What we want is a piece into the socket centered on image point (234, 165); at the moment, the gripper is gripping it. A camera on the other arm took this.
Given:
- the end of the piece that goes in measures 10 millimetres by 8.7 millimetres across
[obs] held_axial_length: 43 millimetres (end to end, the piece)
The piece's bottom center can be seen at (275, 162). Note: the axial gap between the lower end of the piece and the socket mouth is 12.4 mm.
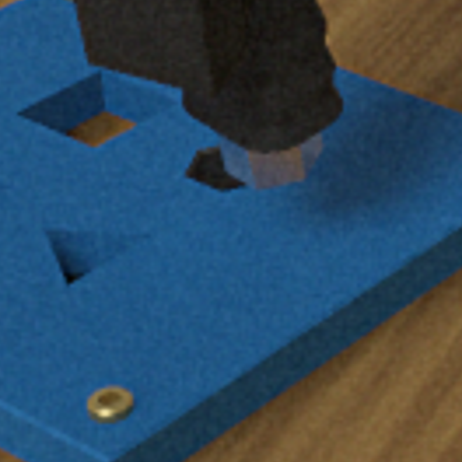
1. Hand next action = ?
Tilt the piece's upper end 7 degrees right and 6 degrees away from the camera, pivoting on its bottom. Twist it 9 degrees counterclockwise, as seen from its upper end. Move the piece 4.3 mm left and 21.5 mm away from the camera. Then push it straight in.
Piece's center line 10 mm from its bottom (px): (257, 82)
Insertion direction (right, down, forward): [-0.01, 0.90, 0.43]
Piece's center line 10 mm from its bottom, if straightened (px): (270, 75)
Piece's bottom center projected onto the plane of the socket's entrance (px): (282, 265)
